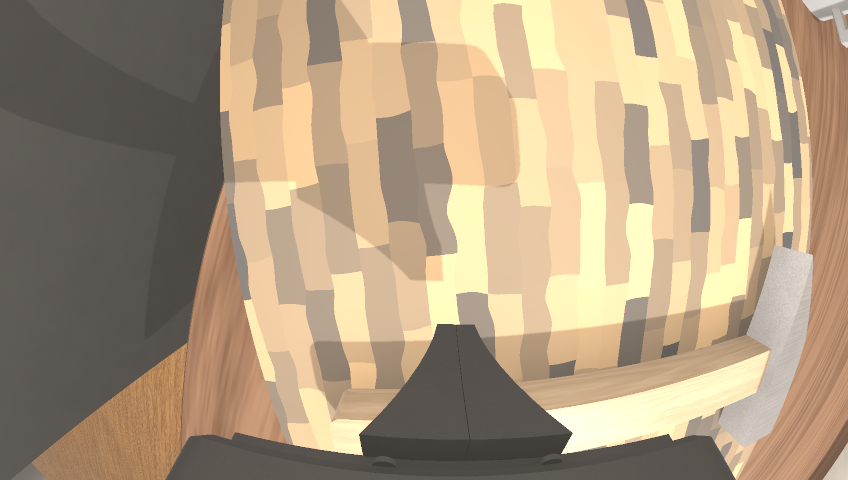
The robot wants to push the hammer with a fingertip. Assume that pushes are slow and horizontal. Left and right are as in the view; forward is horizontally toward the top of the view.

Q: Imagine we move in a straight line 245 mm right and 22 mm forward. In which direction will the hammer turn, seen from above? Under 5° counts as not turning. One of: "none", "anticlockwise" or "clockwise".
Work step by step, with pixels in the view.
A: The push goes from (454, 335) to (830, 259).
In the view, it goes mostly right.
The center of mass is at (755, 370). Projected to the push's height, it's at (760, 373).
The push's line passes above the center of mass.
Pushing right, above the center of mass, turns it clockwise.
Answer: clockwise
